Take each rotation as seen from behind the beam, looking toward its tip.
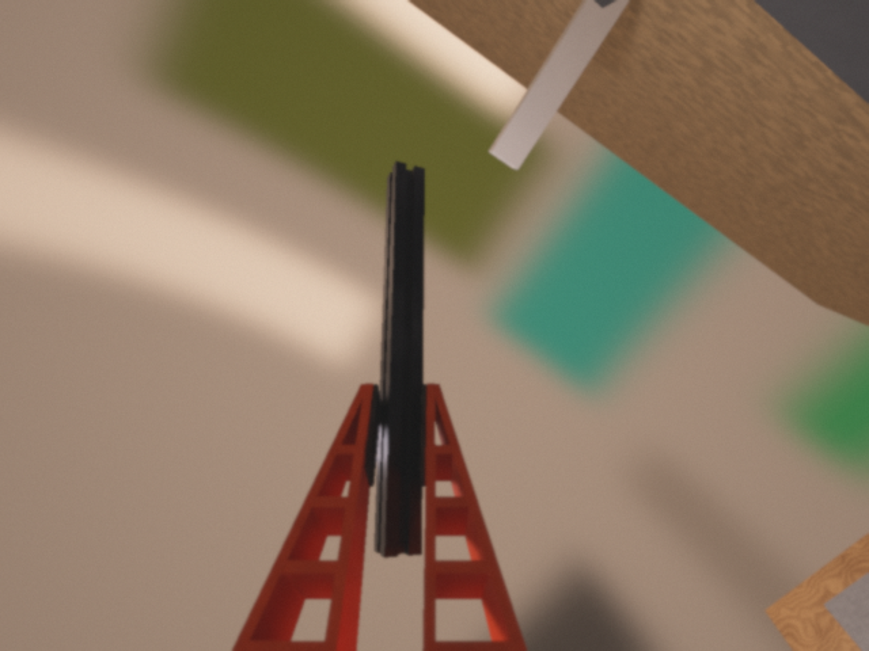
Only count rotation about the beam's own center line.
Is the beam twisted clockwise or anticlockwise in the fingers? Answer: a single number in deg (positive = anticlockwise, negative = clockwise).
-22

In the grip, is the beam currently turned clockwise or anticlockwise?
Clockwise
